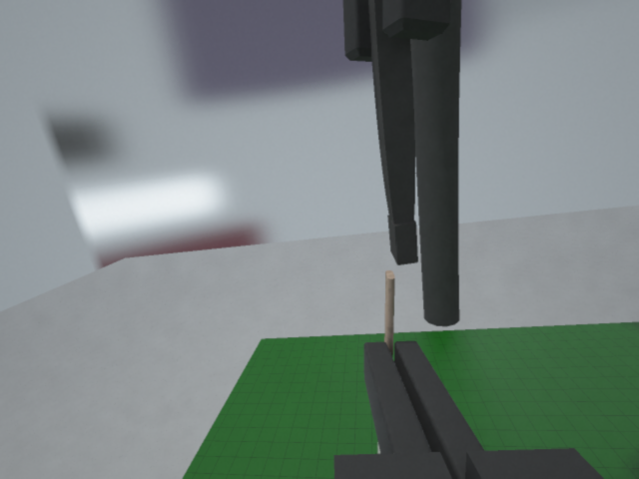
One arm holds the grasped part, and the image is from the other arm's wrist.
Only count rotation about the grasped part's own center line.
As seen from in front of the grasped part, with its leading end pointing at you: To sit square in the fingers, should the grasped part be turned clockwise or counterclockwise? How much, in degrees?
clockwise, 25°

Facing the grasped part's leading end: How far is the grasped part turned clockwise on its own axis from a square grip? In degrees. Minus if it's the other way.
-25

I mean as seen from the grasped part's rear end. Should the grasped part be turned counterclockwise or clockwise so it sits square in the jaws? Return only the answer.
counterclockwise

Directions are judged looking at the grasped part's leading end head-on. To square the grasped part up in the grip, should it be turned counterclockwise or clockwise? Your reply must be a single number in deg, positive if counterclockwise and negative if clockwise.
-25
